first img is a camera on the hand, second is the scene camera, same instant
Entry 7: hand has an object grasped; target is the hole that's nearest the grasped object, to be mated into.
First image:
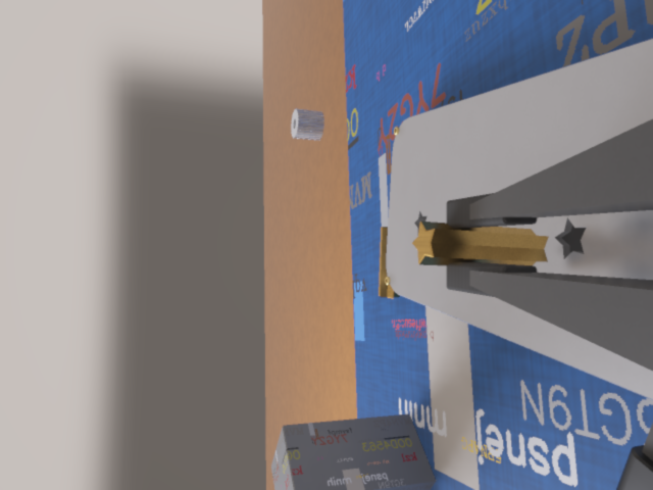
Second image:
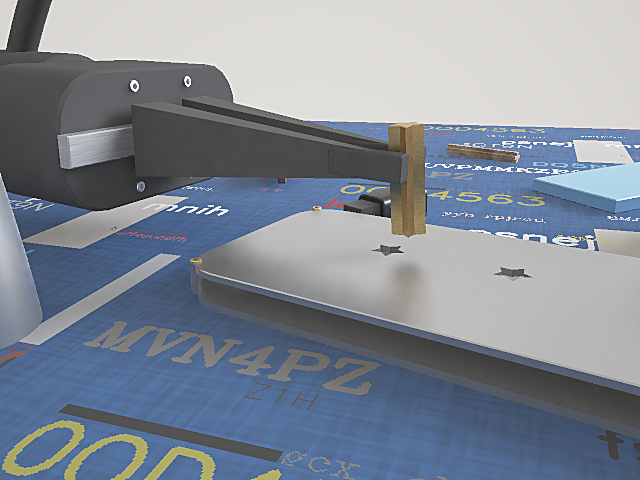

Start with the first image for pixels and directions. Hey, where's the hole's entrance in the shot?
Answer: (570, 239)
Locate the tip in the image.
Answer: (536, 249)
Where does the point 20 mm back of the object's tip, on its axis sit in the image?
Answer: (483, 246)
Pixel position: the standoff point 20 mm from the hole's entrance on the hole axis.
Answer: (516, 237)
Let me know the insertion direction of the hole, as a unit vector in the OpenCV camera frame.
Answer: [0.95, 0.02, 0.31]
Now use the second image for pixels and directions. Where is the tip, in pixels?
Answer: (408, 232)
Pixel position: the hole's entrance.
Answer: (388, 250)
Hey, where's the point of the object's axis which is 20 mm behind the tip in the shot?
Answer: (407, 181)
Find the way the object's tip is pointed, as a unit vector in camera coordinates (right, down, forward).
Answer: [0.07, 0.95, 0.32]
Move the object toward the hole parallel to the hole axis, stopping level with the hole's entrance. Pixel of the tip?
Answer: (408, 250)
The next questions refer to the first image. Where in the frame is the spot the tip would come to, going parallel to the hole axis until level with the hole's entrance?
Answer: (554, 249)
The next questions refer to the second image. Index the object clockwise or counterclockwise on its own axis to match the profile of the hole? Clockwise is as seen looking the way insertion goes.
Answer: clockwise
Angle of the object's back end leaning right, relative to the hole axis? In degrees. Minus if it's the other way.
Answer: -2.9
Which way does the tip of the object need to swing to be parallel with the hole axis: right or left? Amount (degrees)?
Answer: 2.9° left
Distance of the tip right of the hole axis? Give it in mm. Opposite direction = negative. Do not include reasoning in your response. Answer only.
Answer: 7.5
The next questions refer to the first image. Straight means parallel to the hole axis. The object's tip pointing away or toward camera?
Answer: away
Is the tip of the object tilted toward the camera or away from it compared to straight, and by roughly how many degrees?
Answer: Away from the camera, 2.6°
